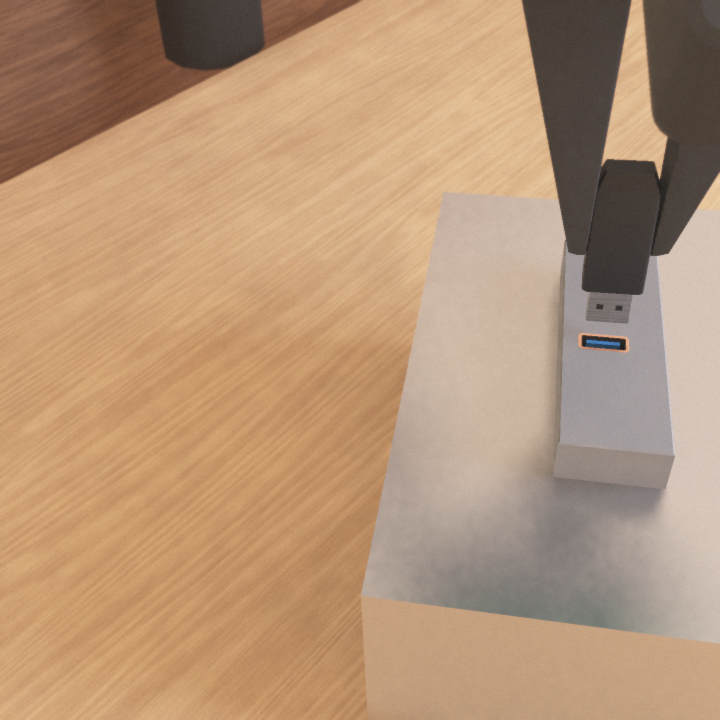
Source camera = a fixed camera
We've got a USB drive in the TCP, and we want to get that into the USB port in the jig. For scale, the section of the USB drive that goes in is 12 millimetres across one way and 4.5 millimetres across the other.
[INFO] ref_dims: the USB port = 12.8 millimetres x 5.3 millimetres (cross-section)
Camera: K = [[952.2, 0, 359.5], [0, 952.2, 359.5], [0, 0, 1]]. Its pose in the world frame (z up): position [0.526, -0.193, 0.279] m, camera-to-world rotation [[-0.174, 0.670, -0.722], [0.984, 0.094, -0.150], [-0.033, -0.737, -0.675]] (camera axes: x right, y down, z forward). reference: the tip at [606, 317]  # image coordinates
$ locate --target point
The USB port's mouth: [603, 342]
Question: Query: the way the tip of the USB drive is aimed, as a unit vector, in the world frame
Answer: [0.00, 0.02, -1.00]
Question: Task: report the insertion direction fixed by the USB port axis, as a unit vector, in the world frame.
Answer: [0.00, 0.00, -1.00]
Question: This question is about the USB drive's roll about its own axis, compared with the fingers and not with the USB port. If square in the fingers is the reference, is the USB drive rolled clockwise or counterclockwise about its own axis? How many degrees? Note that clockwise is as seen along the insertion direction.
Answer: 7° clockwise
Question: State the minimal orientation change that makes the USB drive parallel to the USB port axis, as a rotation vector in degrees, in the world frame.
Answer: [-1, 0, 0]
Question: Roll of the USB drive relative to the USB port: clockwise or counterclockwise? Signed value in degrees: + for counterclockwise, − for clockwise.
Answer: 0
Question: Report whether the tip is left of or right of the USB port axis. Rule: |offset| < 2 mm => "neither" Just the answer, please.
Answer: neither
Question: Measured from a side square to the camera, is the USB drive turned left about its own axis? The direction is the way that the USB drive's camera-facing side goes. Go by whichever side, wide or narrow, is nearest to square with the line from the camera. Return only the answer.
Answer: no
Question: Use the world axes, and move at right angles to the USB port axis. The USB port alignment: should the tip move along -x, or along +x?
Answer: +x
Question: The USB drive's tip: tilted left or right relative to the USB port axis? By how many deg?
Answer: 1° right
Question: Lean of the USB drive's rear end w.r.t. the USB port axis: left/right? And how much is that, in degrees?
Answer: 1° left
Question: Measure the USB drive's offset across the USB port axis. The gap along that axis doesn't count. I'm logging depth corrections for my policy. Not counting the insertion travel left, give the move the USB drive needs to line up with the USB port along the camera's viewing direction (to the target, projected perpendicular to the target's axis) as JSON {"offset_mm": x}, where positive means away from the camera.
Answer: {"offset_mm": -3}
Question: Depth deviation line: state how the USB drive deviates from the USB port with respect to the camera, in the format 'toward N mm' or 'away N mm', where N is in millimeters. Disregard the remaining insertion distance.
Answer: away 3 mm
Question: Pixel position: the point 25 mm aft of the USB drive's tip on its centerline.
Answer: [617, 247]
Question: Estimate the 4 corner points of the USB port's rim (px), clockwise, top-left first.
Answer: [581, 334], [625, 338], [626, 350], [581, 346]
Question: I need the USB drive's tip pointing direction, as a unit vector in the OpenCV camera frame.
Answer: [0.06, 0.74, 0.67]
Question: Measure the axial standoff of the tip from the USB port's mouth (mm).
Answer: 7
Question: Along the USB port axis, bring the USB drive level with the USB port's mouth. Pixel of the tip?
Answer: [603, 335]
